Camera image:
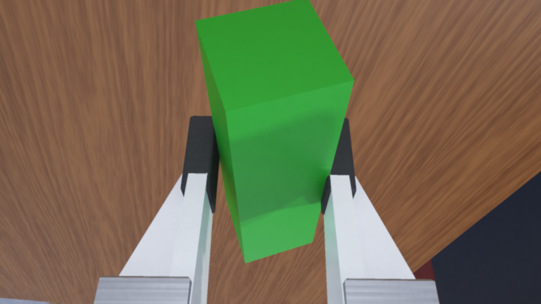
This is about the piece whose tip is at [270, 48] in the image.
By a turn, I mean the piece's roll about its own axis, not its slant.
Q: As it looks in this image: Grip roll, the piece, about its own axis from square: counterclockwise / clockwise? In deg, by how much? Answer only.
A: 18° counterclockwise
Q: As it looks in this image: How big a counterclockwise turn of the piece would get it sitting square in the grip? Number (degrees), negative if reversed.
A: -18
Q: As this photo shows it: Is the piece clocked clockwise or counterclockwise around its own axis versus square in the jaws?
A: counterclockwise
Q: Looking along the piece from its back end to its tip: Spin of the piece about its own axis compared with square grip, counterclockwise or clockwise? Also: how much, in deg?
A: 18° clockwise
